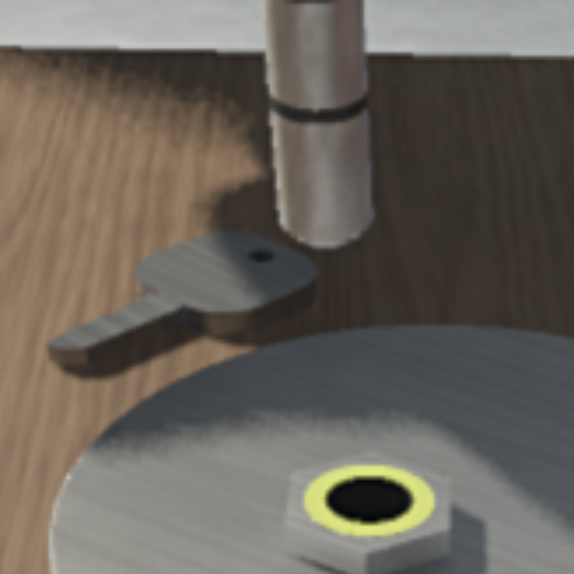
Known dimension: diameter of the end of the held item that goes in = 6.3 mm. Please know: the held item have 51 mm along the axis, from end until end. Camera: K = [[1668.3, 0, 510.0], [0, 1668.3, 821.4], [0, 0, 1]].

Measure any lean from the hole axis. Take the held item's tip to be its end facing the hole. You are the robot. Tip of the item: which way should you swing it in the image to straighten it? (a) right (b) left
b

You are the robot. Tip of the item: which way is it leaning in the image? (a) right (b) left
a

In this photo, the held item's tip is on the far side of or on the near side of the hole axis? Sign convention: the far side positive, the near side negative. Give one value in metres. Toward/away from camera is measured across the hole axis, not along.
0.001

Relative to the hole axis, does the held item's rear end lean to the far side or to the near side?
near side

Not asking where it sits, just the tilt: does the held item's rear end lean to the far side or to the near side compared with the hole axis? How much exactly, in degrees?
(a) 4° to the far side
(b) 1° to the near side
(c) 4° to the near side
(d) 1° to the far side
c

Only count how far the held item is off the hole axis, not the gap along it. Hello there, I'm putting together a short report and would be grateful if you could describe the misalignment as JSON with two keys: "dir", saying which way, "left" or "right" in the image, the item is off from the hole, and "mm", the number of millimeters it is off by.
{"dir": "left", "mm": 3}

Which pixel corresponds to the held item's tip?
(326, 230)

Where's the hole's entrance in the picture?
(369, 500)

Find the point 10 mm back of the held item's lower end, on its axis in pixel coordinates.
(318, 87)

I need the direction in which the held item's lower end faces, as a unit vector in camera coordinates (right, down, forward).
[-0.03, 0.67, 0.74]

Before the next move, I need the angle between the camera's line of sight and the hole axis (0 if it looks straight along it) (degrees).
57

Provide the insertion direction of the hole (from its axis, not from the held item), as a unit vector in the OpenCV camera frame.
[-0.05, 0.73, 0.69]

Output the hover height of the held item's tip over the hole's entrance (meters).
0.021

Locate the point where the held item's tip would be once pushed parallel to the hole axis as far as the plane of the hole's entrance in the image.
(334, 492)

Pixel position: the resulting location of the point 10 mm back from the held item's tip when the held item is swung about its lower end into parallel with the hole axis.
(322, 82)
